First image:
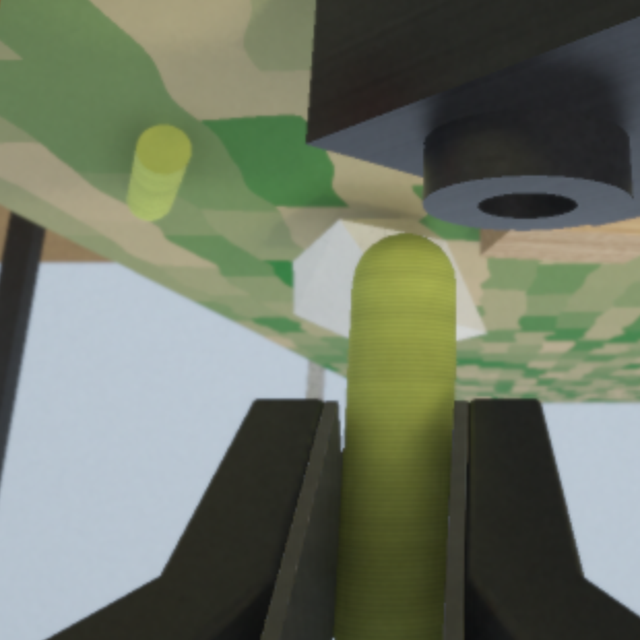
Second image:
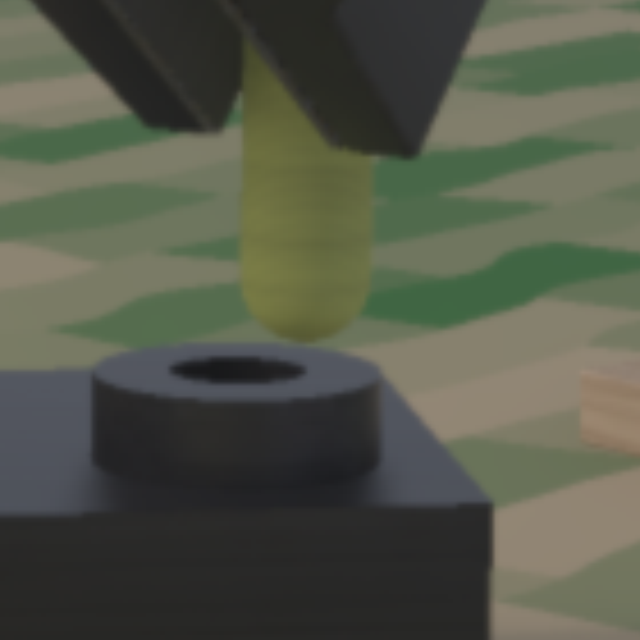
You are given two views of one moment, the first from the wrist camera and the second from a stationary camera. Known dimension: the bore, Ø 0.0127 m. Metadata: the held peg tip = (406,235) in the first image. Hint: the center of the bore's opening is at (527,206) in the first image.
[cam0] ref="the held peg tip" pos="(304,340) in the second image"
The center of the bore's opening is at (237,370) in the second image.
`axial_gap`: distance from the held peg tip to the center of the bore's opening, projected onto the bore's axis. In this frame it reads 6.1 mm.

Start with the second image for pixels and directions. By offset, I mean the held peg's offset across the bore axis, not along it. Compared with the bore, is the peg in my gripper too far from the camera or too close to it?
It's too close to the camera.
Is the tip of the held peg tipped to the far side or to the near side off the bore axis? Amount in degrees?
0.0°
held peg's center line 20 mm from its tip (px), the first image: (400,422)
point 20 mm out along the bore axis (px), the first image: (530,370)
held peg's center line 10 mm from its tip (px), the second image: (306,226)
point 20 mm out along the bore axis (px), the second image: (241,152)
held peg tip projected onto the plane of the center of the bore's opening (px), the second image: (302,408)
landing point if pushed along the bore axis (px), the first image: (407,183)
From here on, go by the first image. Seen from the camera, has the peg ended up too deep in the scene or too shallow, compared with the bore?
Too shallow
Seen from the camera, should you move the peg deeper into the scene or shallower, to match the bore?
Deeper
